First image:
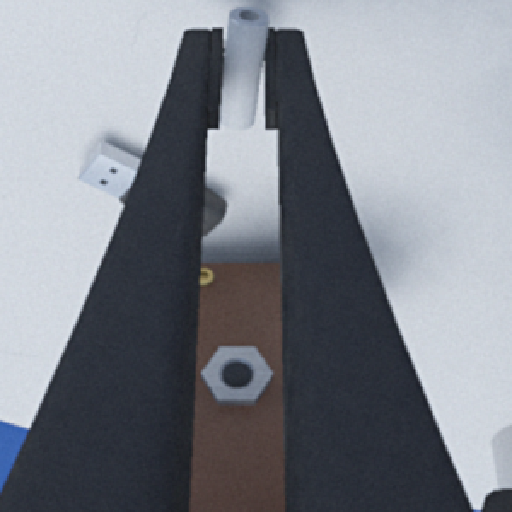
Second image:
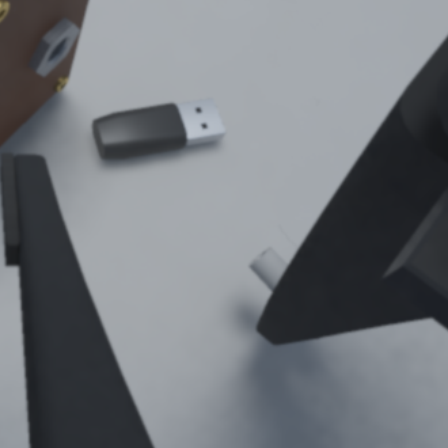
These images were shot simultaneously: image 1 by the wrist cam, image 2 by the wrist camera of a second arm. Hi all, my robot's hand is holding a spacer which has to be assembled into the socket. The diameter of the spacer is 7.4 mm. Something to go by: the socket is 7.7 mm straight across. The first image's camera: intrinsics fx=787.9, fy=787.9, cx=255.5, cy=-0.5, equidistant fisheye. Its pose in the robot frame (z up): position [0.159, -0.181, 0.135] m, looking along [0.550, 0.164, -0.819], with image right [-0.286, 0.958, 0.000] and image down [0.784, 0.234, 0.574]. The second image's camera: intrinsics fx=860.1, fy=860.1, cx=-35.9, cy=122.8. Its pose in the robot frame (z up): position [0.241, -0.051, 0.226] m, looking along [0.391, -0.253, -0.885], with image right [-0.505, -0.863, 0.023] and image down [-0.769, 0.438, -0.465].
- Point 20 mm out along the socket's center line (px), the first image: (235, 332)
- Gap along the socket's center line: 69 mm
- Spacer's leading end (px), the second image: (259, 256)
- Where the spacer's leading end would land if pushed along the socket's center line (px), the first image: (240, 309)
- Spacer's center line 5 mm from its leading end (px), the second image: (273, 272)
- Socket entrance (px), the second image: (58, 50)
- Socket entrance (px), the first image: (237, 373)
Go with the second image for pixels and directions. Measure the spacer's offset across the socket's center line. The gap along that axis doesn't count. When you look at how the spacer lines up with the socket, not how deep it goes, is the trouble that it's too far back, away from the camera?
Yes
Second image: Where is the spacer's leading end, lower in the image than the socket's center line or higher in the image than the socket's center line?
Lower
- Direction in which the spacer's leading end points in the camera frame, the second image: [-0.64, -0.74, 0.22]
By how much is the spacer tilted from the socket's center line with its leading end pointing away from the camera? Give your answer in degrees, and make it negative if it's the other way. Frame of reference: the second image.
-4
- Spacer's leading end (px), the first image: (236, 119)
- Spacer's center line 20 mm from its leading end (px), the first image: (247, 30)
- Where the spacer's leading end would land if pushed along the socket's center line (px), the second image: (48, 89)
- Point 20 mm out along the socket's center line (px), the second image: (120, 98)
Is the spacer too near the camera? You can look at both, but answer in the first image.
No
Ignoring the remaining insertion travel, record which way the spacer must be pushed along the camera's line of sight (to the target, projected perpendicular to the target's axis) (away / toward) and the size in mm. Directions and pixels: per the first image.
Toward, 19 mm
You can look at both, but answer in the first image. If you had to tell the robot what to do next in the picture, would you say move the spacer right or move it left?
I'd say move it left.
